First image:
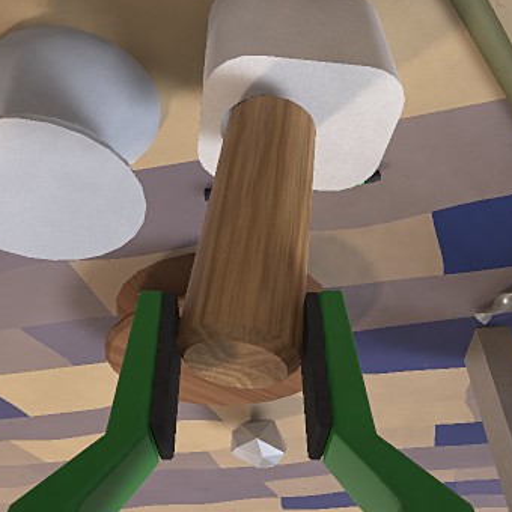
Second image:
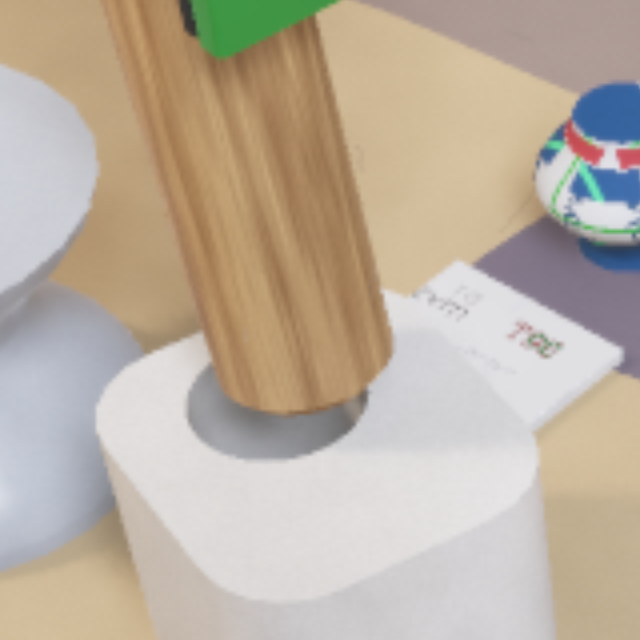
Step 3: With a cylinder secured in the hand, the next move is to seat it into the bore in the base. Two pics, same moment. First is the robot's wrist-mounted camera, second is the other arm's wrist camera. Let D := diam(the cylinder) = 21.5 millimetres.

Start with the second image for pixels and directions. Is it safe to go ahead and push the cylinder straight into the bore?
Not yet. Swing the cylinder's back end 4° to the right and 7° toward the viewer, pivoting on its tip. Shift the cylinder 4 mm to the left. Then push it straight in.
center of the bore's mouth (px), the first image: (264, 129)
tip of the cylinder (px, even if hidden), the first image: (272, 125)
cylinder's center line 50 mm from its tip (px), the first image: (243, 310)
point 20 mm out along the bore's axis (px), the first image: (266, 189)
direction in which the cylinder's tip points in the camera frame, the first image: [0.14, -0.70, 0.70]
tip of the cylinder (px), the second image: (309, 371)
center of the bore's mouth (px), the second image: (277, 398)
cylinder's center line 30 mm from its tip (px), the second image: (245, 139)
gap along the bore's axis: 3 mm
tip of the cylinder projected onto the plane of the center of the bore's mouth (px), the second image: (312, 390)
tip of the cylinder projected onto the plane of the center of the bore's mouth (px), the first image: (271, 117)
